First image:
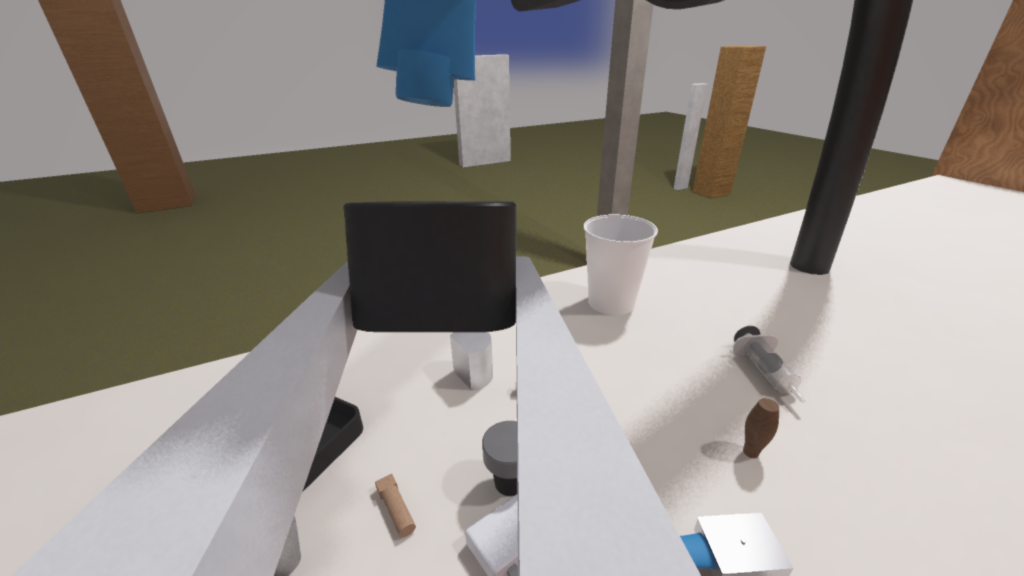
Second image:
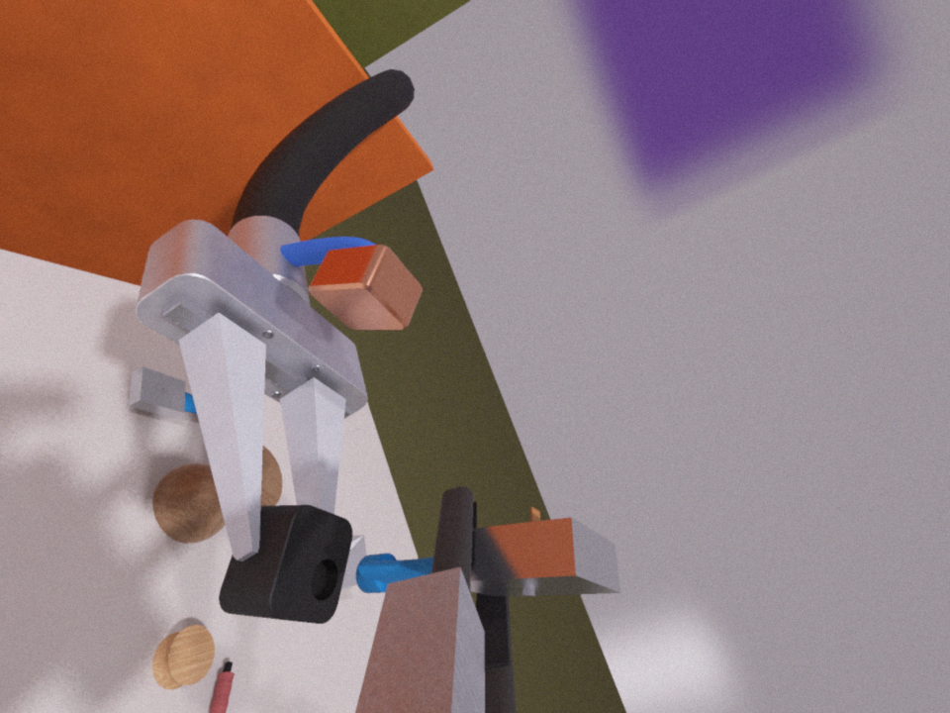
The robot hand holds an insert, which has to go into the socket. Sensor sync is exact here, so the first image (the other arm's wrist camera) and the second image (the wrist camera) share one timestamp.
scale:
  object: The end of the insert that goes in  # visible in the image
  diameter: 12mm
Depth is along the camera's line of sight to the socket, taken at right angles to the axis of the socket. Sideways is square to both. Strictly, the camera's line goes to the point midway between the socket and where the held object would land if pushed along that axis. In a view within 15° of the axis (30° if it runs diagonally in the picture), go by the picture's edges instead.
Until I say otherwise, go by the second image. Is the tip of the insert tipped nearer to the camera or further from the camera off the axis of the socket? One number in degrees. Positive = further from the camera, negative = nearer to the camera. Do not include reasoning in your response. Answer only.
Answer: 7
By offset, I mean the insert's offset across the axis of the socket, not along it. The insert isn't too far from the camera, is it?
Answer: No, it isn't.
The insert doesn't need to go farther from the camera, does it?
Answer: Yes, it does.
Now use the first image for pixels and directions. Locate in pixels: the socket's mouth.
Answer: [416, 201]
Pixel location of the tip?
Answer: [424, 102]
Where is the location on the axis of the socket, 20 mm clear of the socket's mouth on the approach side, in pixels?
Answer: [412, 108]
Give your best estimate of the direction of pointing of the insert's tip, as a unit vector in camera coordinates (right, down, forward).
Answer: [-0.12, 0.96, 0.27]
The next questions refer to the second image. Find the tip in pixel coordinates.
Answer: [367, 573]
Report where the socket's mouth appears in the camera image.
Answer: [324, 579]
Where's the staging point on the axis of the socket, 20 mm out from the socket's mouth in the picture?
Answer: [369, 582]
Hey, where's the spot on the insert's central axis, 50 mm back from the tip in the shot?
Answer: [494, 564]
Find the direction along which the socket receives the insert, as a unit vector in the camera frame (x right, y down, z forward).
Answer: [-0.90, 0.15, 0.41]
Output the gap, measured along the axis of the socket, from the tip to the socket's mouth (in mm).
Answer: 20.9 mm
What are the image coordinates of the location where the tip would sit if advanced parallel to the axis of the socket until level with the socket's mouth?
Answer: [321, 571]
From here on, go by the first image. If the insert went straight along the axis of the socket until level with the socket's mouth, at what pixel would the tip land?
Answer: [427, 201]
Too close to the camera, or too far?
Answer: Too close.
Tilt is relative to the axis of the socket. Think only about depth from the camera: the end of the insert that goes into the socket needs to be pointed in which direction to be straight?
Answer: Toward the camera
